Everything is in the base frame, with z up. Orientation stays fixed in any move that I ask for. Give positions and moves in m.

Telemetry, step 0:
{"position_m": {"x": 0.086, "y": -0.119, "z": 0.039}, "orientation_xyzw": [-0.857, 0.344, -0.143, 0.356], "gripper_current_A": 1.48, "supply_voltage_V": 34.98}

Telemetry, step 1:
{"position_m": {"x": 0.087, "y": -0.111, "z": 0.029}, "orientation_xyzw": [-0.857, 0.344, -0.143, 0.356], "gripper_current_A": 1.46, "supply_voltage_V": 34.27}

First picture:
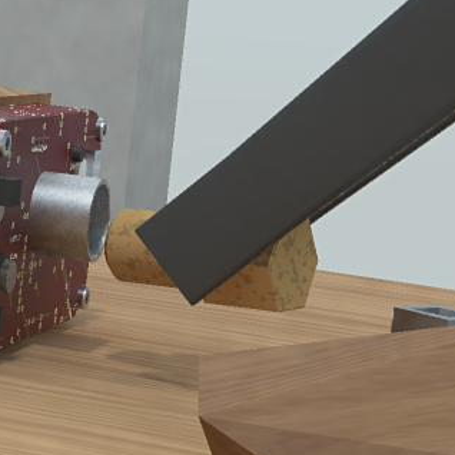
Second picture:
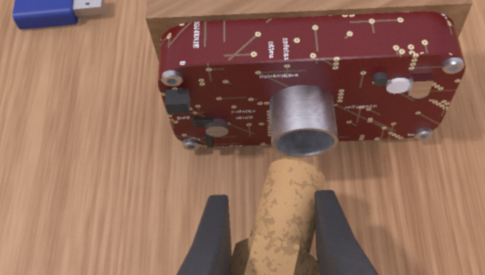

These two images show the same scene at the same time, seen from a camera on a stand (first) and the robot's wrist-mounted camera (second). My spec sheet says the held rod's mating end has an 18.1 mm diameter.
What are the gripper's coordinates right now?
{"x": 0.087, "y": -0.111, "z": 0.029}

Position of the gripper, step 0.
{"x": 0.086, "y": -0.119, "z": 0.039}

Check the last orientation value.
[-0.857, 0.344, -0.143, 0.356]
